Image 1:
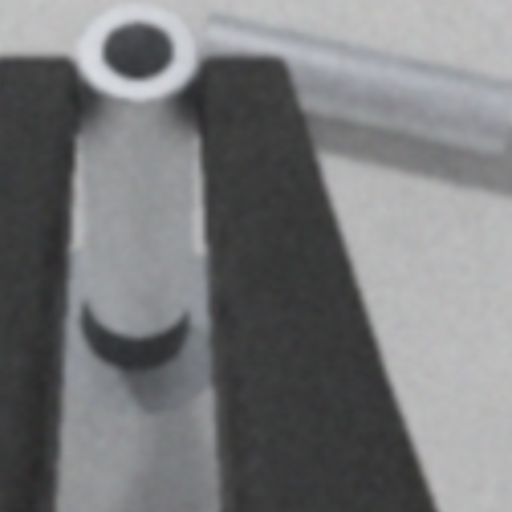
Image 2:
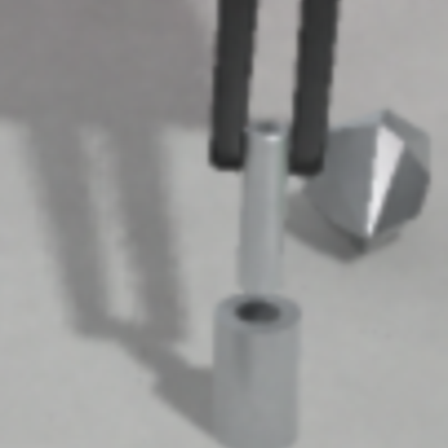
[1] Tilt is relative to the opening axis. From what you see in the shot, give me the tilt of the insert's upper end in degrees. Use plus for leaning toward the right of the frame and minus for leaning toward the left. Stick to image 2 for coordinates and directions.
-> 2°
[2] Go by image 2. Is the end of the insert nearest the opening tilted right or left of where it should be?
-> left
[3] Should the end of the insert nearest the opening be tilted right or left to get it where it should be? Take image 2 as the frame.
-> right
